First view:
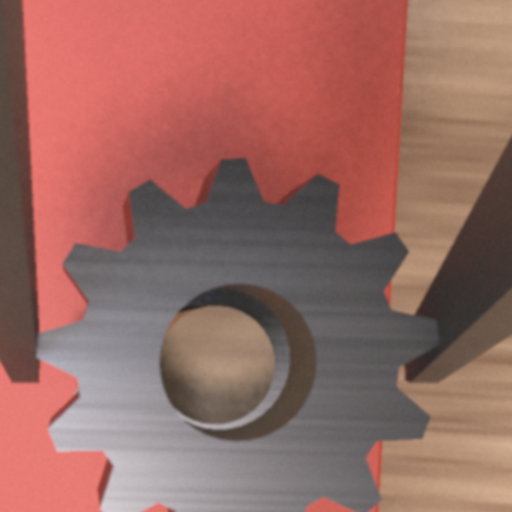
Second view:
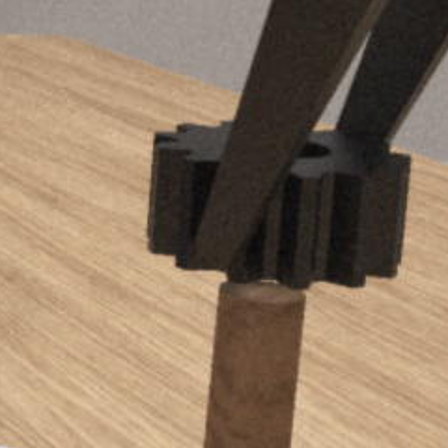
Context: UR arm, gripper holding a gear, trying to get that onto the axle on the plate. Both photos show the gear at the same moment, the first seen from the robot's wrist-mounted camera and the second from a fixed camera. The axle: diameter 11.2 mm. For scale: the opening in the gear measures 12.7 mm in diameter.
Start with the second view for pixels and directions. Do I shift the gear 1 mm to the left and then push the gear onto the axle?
No. Tilt the gear's back end 2° further from the camera, pivoting on its leading end. Then make that move, and push it straight on.
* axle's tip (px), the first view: (215, 365)
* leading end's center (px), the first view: (219, 359)
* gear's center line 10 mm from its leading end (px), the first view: (232, 361)
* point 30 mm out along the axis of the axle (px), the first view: (241, 378)
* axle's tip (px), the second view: (262, 291)
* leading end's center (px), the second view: (271, 252)
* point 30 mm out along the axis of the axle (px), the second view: (285, 60)
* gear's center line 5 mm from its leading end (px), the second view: (275, 214)
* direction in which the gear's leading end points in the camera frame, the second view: [-0.05, 0.98, 0.18]
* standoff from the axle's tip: 5 mm
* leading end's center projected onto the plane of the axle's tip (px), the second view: (267, 292)
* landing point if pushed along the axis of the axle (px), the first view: (216, 357)
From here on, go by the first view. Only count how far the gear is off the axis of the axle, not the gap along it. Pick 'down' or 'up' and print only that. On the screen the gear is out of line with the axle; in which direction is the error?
up
